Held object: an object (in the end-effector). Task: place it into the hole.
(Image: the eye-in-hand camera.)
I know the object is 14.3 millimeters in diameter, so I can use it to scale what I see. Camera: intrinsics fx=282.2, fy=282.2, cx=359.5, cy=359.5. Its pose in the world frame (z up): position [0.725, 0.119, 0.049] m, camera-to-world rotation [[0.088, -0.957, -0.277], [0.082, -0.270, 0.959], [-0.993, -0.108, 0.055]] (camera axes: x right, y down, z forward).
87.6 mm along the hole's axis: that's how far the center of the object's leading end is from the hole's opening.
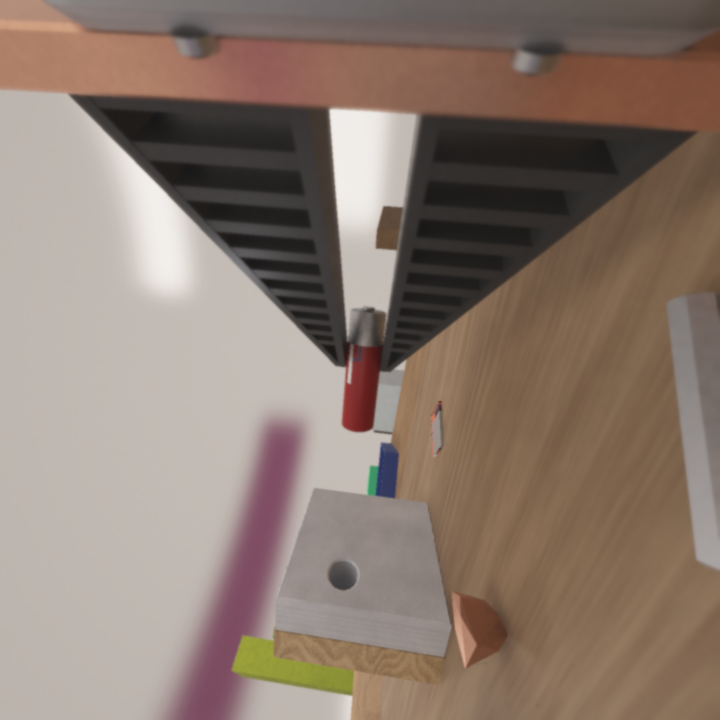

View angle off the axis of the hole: 37 deg
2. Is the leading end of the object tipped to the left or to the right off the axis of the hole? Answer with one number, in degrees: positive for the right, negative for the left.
0
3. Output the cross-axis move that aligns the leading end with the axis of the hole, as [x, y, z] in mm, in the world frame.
[0.0, 0.0, -0.1]
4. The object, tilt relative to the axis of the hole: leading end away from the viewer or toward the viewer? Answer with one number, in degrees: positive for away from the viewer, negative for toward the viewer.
0
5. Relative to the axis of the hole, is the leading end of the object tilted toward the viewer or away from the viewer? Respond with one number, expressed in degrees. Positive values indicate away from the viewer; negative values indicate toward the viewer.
0
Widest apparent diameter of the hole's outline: 30 px
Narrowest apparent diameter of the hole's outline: 29 px
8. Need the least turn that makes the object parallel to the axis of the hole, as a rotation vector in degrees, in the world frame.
[0, 0, 0]
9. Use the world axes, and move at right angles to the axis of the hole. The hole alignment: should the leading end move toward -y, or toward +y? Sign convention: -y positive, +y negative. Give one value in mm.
0.0
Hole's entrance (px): (343, 573)
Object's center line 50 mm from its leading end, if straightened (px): (368, 310)
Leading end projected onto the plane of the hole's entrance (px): (343, 573)
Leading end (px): (357, 424)
